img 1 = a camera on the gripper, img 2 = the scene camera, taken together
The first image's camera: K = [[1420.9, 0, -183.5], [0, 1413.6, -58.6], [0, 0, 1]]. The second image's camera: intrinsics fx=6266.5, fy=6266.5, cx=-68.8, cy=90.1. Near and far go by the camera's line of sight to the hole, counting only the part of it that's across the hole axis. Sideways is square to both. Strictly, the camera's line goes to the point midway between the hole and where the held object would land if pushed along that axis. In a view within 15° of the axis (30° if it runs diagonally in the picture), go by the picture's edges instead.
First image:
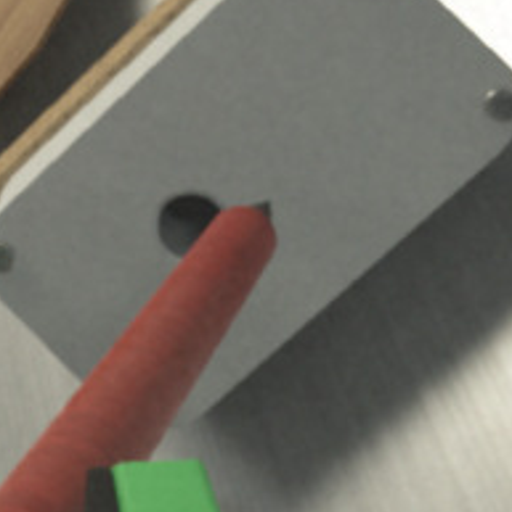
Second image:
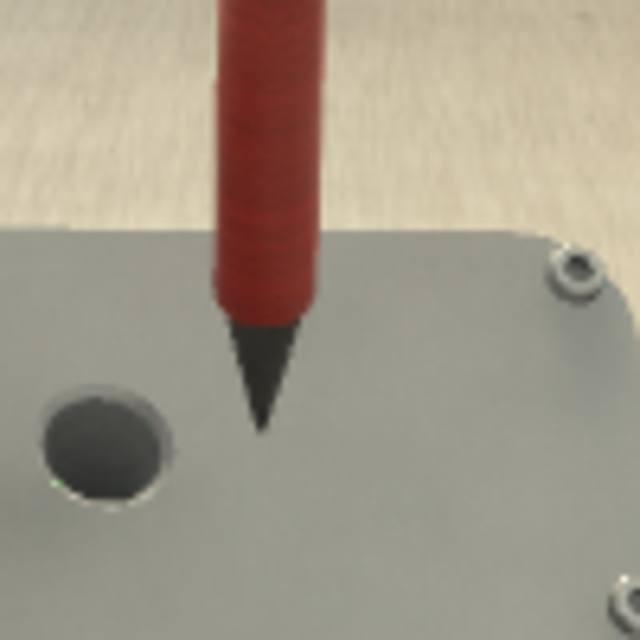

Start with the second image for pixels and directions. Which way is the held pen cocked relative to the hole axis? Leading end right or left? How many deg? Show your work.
Leading end at x=261, y=429
50 mm back along its center line: x=270, y=77
If it were straight, that would be at x=388, y=144
The difference has a component of 134.9 px left
At about 11.34 px/mm, that's 134.9 / 11.34 = 11.9 mm
Its tail end leans asin(11.9 / 50) = 14° that way, so its leading end points right
Answer: 14° right
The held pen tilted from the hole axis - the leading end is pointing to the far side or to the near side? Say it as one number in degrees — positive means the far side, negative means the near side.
-3
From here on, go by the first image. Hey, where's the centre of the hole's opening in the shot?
x=192, y=228
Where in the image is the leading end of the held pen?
x=267, y=203
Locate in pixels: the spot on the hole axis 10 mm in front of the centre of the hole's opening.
x=194, y=244
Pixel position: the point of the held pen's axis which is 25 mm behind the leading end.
x=238, y=244
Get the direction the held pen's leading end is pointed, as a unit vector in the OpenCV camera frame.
[0.45, -0.08, 0.89]
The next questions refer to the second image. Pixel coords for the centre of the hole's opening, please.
x=104, y=444
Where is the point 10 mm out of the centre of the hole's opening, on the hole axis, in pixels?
x=126, y=391
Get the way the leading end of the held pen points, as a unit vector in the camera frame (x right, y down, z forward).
[0.02, 0.66, 0.75]
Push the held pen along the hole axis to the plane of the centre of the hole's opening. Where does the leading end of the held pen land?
x=240, y=474
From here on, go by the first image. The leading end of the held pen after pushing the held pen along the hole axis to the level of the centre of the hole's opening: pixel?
x=263, y=191
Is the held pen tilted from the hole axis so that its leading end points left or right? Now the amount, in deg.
14° right
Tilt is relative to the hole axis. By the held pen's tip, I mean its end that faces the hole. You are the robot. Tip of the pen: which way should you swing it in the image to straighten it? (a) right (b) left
b
